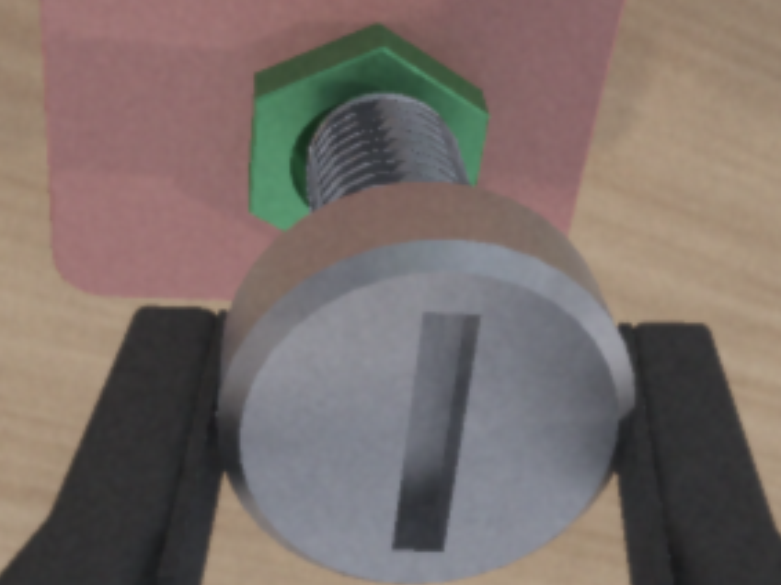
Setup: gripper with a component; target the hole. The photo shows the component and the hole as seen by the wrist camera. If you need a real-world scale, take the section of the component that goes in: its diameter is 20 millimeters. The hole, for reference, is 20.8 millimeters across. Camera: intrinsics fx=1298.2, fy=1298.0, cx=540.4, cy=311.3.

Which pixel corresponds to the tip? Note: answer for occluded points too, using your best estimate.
x=383, y=160
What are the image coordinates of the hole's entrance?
x=368, y=166
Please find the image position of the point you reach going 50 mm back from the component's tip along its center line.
x=420, y=366
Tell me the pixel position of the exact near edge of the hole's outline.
x=357, y=98
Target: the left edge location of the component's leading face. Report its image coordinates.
x=313, y=170
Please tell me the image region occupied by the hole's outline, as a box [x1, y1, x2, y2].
[289, 98, 445, 229]
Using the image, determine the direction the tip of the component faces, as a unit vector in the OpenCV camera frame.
[-0.18, -0.50, 0.85]
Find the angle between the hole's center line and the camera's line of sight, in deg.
33°
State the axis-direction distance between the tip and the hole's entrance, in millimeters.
4 mm
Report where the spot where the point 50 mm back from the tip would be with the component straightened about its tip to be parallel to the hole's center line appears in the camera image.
x=428, y=427
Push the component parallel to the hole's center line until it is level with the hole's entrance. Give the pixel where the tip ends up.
x=380, y=144
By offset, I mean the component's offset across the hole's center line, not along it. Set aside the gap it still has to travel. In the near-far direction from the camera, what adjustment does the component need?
Move it farther from the camera.
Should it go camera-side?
No.
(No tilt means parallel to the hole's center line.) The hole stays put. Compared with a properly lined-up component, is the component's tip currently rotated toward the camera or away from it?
The tip is rotated 9° away from the camera.
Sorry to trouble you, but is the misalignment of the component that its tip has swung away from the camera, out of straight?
Yes
